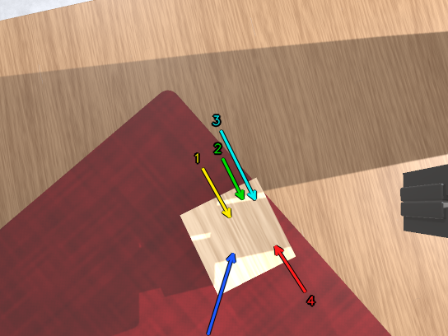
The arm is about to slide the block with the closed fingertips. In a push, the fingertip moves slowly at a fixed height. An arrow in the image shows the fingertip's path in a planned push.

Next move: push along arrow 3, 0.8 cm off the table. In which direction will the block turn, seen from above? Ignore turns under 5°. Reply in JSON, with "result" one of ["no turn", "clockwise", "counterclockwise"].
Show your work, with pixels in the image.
The push goes from (221, 131) to (254, 198).
In the image, it goes mostly down.
The center of mass is at (238, 233).
The push's line passes right of the center of mass.
Pushing down, right of the center of mass, turns it clockwise.
Answer: {"result": "clockwise"}
